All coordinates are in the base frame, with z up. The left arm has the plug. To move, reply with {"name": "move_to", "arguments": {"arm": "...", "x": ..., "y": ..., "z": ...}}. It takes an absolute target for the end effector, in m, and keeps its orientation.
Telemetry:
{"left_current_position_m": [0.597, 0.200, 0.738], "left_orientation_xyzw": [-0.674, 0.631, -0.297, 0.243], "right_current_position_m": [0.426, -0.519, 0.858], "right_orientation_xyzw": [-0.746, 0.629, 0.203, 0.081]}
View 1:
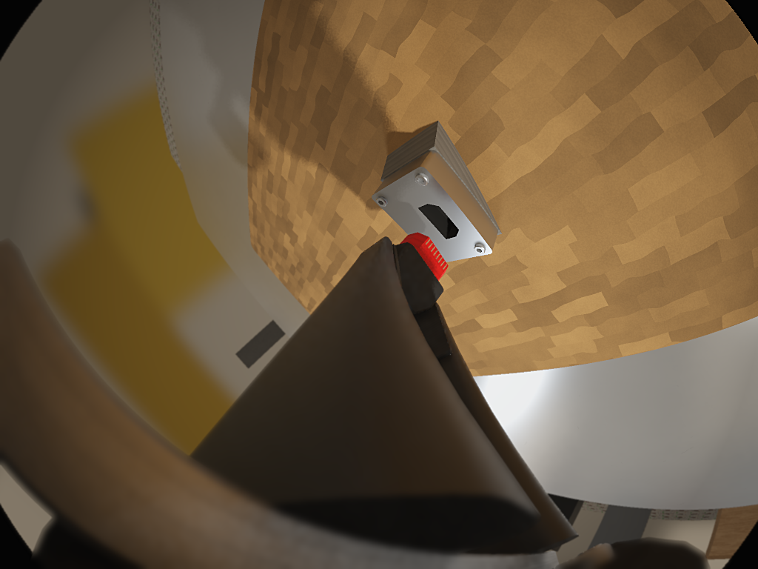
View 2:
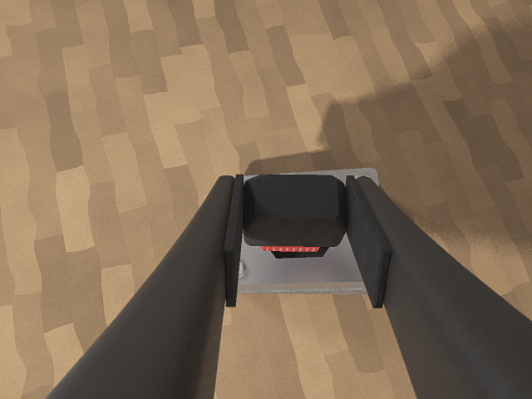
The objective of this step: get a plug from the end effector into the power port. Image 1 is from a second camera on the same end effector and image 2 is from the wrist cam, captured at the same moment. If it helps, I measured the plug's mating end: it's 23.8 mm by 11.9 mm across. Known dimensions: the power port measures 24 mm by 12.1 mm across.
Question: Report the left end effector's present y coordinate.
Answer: 0.200 m
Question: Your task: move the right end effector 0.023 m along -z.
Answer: {"name": "move_to", "arguments": {"arm": "right", "x": 0.426, "y": -0.519, "z": 0.835}}
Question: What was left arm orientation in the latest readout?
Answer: [-0.674, 0.631, -0.297, 0.243]
